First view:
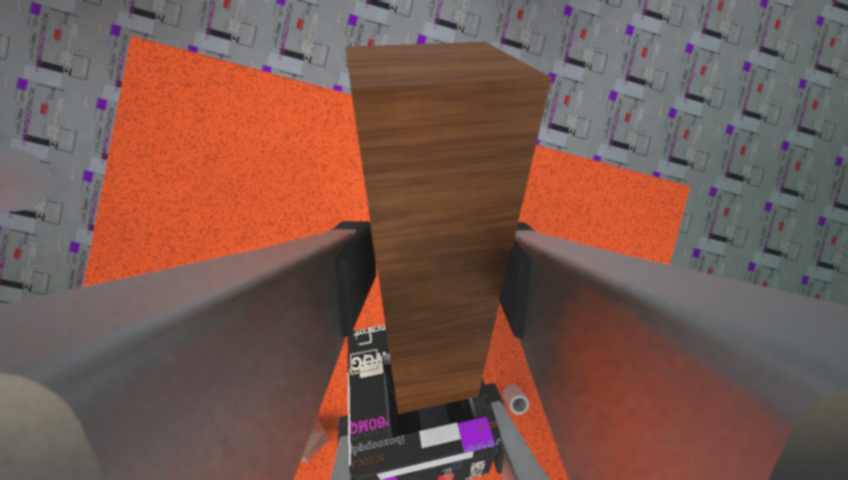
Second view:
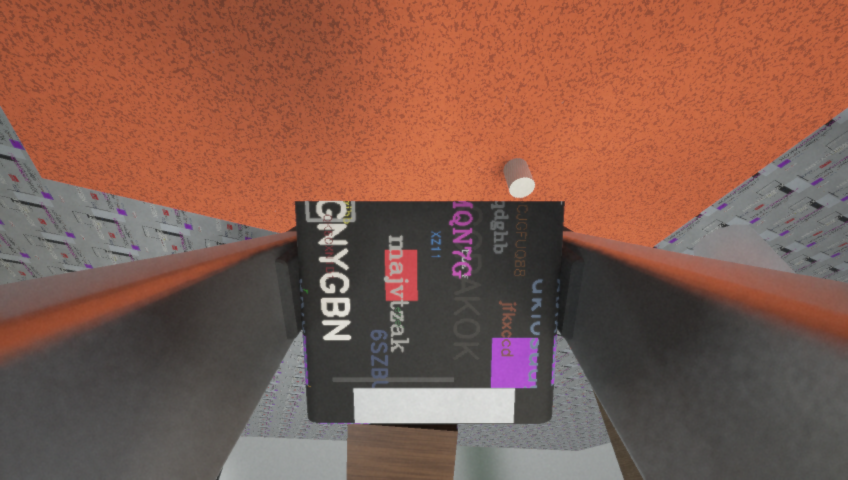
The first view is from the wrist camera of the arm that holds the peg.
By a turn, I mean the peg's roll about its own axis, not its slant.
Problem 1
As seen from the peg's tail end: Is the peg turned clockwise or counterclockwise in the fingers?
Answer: counterclockwise
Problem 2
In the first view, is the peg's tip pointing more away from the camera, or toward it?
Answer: away
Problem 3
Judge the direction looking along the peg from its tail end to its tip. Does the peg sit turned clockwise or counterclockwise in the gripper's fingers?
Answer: counterclockwise
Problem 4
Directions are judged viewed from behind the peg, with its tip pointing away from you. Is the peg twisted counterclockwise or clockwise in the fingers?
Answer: counterclockwise
